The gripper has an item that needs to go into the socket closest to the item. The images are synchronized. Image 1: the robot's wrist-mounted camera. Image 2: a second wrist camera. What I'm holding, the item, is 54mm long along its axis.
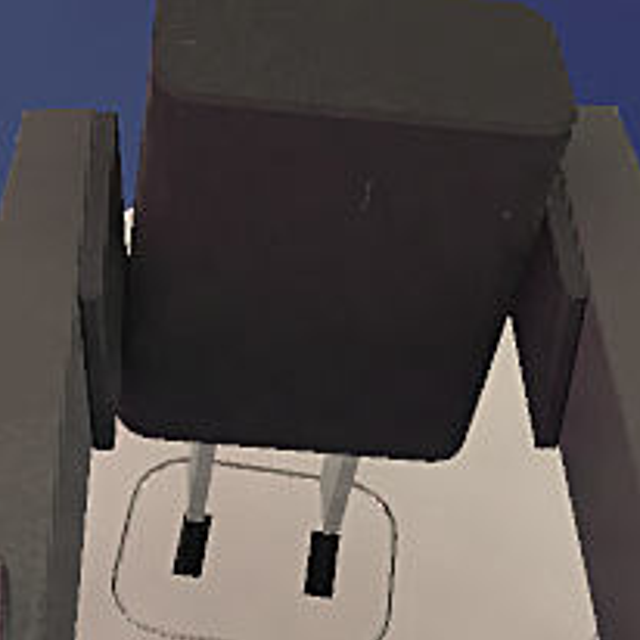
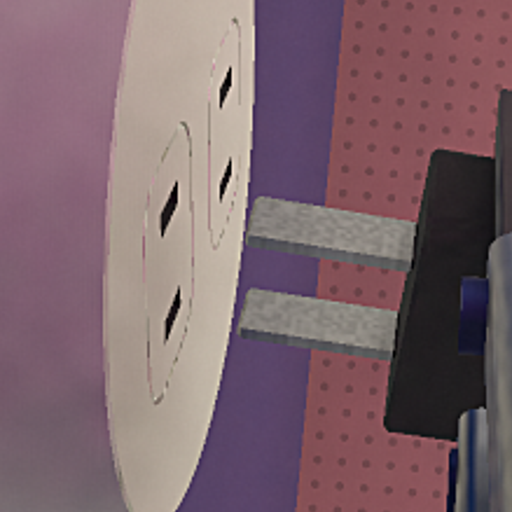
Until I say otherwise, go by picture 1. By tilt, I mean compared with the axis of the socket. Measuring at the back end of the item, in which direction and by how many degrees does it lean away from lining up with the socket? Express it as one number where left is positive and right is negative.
-4.8°
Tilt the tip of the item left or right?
Right
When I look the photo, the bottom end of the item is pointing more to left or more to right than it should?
left
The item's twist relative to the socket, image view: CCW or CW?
CCW
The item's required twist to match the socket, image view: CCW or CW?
CW
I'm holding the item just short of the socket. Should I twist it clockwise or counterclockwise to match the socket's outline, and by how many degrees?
Clockwise, 8.6 degrees.
